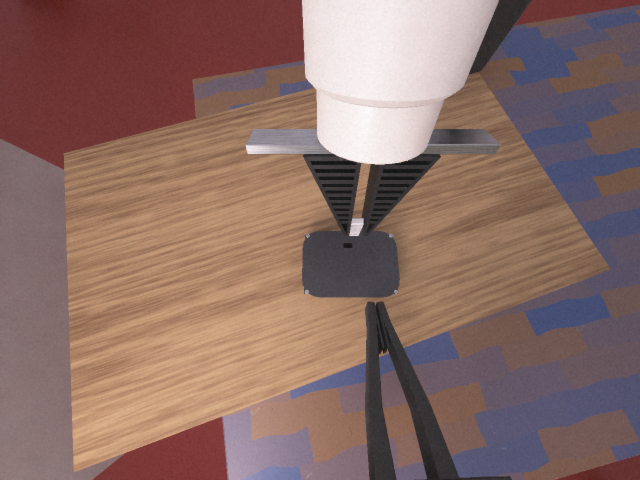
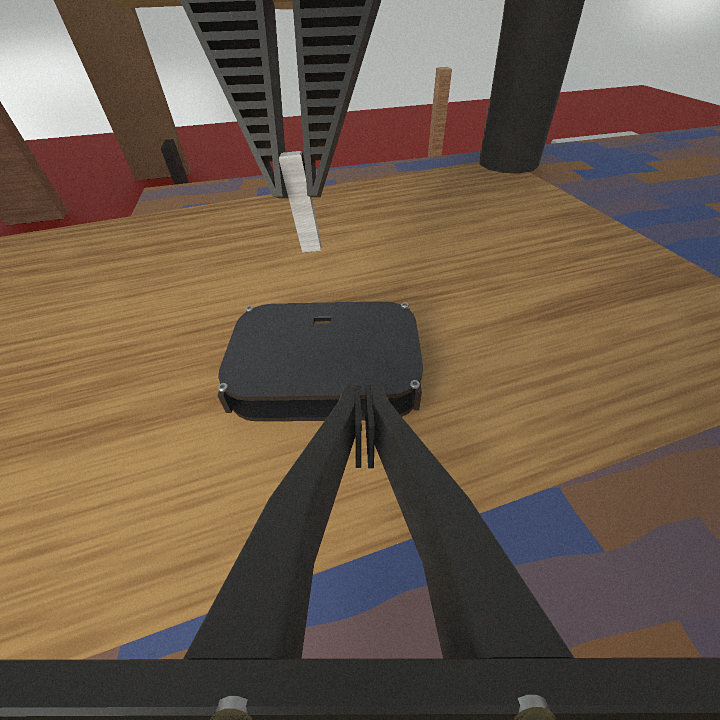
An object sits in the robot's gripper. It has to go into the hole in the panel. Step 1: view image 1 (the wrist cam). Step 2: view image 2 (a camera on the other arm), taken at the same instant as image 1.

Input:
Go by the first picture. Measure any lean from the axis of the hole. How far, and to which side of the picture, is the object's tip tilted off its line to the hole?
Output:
4.0° to the right

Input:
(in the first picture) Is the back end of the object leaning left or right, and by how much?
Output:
Left, 4.0°

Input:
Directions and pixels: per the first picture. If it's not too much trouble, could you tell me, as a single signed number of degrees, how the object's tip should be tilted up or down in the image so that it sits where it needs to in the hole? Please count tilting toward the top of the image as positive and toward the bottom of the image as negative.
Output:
-3.2°
